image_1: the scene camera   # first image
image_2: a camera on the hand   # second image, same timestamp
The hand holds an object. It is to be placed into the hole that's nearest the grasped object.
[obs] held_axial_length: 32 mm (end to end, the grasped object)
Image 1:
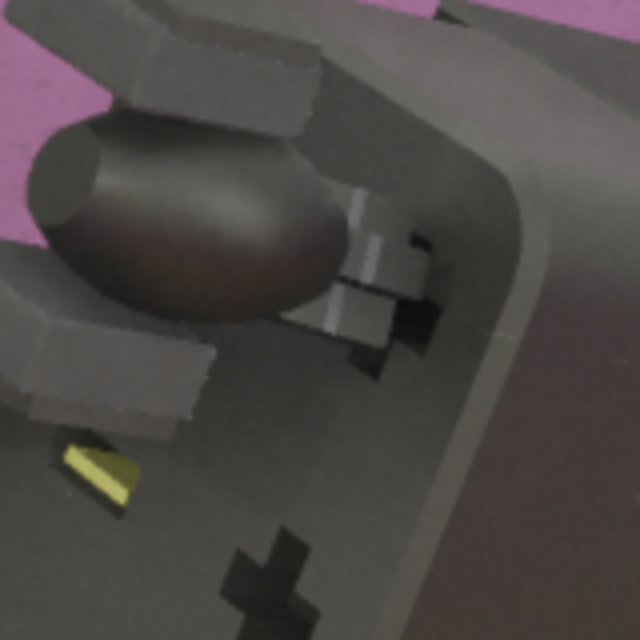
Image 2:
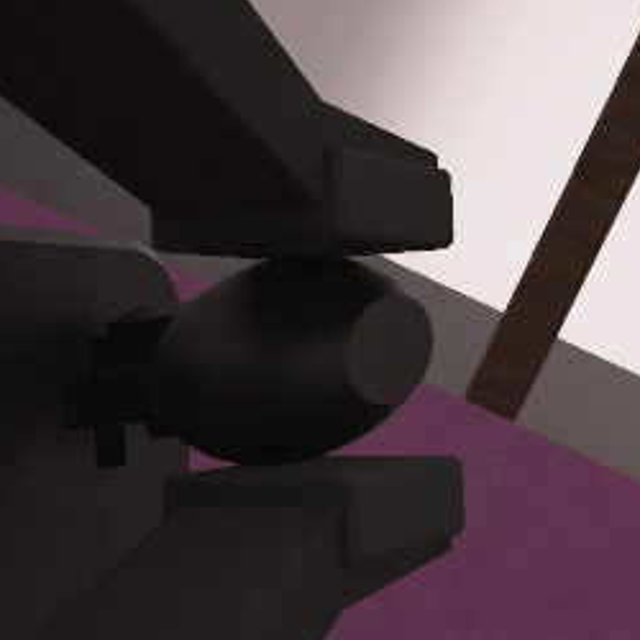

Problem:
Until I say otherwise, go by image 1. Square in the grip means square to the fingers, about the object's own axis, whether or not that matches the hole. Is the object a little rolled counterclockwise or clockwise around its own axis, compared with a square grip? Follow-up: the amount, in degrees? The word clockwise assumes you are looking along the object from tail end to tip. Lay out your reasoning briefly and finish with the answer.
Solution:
Across its tip, its midline runs from (374, 345) to (403, 211)
Square in the fingers, that would run from (361, 340) to (416, 215)
So it's rolled about 22° counterclockwise
Answer: 22° counterclockwise
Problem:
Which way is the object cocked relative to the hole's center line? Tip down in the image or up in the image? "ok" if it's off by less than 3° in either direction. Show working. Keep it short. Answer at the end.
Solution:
Tip at (388, 278)
30 mm back along its center line: (80, 180)
If it were straight, that would be at (110, 224)
The difference has a component of 37.5 px up in the image
At about 12.57 px/mm, that's 37.5 / 12.57 = 3.0 mm
Its tail end leans asin(3.0 / 30) = 6° that way, so its tip points down in the image
Answer: down
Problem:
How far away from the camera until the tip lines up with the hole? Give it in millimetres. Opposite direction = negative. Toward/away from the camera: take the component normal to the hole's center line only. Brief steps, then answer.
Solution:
Image 1: tip at (388, 278), hole at (389, 303)
Image 2: tip at (140, 373), hole at (108, 401)
Let g be the gap along the axis, d the offset away from image 1's camera, and s the offset downward in image 1
s ≈ -2.0 mm
In image 1 it looks 0.4 mm out along the axis: 0.75 g + 0.66 d = 0.4
In image 2 it looks 3.1 mm out along the axis: 0.78 g - 0.59 d + 0.19 s = 3.1
Solving: g = 2.6 mm, d = -2.4 mm
Answer: 2.4
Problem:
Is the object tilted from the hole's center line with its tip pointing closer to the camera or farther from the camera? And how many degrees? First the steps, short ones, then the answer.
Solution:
Tip at (388, 278)
30 mm back along its center line: (80, 180)
If it were straight, that would be at (110, 224)
The difference has a component of 44.3 px farther from the camera
At about 7.8 px/mm, that's 44.3 / 7.8 = 5.7 mm
Its tail end leans asin(5.7 / 30) = 11° that way, so its tip points closer to the camera
Answer: 11° closer
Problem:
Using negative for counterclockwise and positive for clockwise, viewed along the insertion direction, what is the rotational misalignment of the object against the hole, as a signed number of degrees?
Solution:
-22°
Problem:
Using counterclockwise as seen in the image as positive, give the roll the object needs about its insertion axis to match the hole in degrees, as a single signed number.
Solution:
-22
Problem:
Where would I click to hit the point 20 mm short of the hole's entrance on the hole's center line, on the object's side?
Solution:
(208, 268)
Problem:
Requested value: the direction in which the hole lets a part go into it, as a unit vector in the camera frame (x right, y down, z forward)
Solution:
[0.74, 0.14, 0.65]
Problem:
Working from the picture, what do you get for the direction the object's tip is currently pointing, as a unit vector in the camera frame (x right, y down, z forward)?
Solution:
[0.83, 0.26, 0.49]
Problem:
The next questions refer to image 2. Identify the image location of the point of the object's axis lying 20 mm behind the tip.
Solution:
(289, 359)
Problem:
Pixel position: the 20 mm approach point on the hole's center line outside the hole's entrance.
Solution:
(284, 397)
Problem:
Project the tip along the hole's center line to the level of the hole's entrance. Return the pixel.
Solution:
(118, 374)
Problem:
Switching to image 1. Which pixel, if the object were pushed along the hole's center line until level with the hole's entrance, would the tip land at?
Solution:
(412, 283)
